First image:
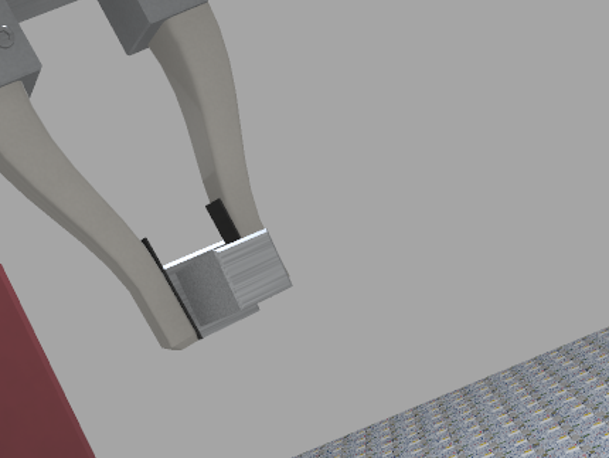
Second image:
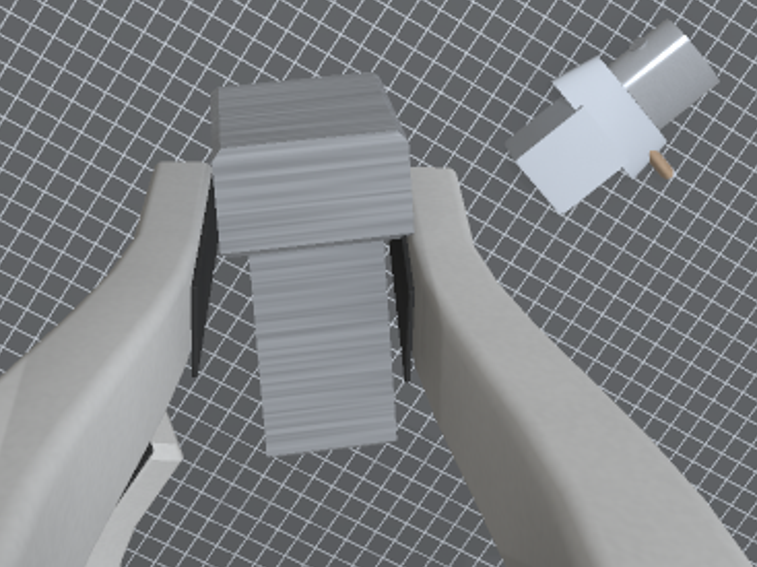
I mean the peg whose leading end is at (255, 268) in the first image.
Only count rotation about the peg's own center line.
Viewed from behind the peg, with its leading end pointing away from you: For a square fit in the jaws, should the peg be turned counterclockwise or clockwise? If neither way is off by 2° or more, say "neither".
clockwise
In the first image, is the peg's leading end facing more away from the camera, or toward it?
toward
